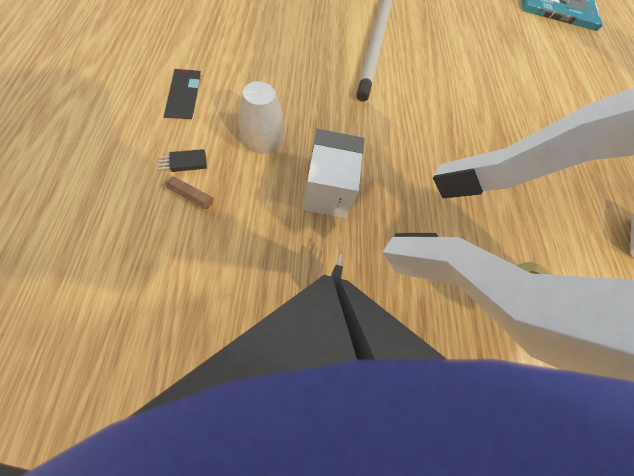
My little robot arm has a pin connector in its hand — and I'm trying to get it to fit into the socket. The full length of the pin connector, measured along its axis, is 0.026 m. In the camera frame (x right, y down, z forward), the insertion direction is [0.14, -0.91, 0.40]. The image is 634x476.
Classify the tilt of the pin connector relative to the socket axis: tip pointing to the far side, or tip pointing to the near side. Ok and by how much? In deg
5° to the far side

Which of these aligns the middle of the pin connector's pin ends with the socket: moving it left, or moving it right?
left

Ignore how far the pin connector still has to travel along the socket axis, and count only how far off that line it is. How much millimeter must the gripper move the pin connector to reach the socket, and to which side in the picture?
3 mm to the left

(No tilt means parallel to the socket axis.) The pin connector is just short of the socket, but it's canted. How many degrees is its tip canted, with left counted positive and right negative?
-4°

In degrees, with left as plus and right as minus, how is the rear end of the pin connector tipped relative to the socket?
+4°
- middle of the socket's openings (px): (339, 202)
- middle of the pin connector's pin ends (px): (339, 257)
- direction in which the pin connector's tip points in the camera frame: [0.21, -0.86, 0.46]
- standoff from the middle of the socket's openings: 29 mm
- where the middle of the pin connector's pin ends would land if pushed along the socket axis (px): (345, 206)
